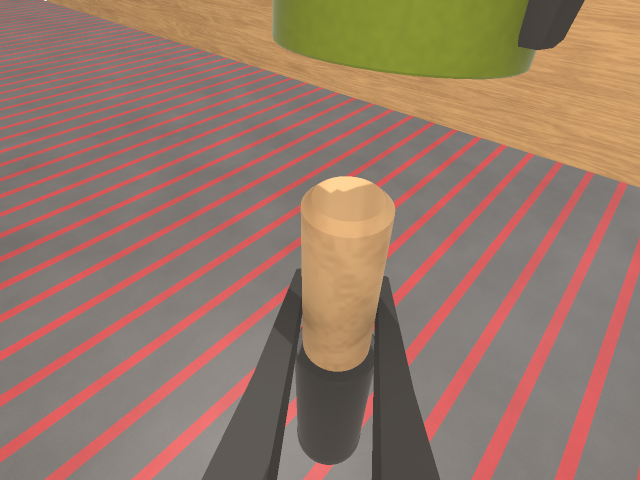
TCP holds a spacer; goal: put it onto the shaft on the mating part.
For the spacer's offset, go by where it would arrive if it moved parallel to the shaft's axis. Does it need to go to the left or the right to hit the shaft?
left
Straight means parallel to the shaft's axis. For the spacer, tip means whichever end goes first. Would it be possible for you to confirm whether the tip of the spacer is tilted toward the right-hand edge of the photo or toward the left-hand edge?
It is tilted toward the left-hand edge.
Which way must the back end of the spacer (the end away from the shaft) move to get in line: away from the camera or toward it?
Toward it
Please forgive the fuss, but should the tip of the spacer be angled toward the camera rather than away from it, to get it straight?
No
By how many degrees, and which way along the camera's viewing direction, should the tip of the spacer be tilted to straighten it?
9.1° away from the camera
